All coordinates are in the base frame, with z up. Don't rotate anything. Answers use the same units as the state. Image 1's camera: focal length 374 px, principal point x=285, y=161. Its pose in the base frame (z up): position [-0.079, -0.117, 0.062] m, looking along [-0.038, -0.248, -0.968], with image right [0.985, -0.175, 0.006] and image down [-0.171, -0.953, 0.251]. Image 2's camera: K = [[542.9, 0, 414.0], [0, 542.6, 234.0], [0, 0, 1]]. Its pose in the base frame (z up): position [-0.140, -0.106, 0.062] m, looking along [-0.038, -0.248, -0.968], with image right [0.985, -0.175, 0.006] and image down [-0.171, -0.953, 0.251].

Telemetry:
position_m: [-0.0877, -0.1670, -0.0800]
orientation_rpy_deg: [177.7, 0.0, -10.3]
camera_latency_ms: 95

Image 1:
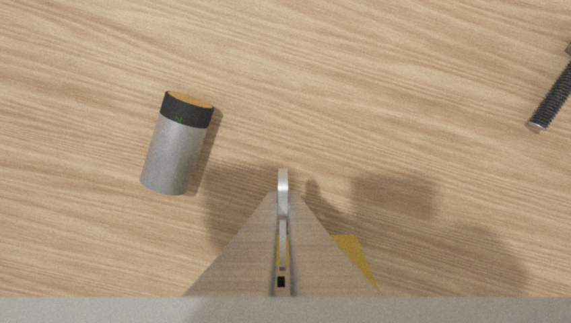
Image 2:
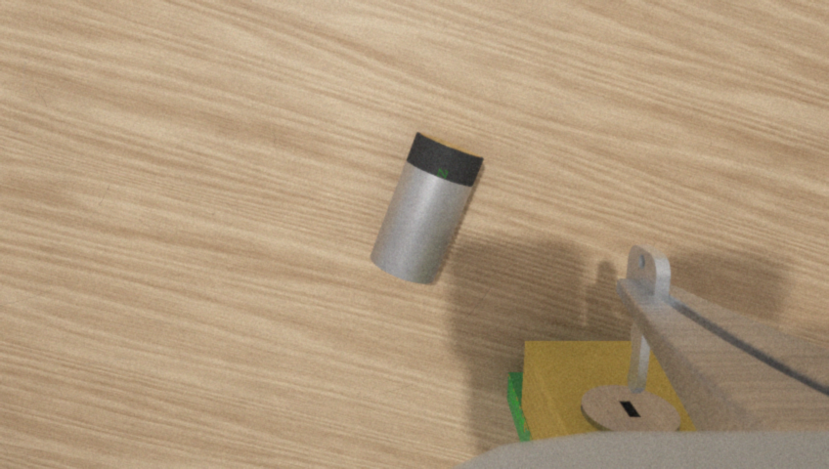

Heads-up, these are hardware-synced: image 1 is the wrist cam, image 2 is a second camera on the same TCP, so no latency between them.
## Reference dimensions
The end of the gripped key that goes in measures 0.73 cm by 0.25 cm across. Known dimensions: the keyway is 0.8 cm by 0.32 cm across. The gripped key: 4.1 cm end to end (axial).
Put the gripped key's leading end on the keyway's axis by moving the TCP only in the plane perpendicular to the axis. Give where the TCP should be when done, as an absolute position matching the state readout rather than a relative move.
[-0.0883, -0.1669, -0.0804]
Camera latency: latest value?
95 ms
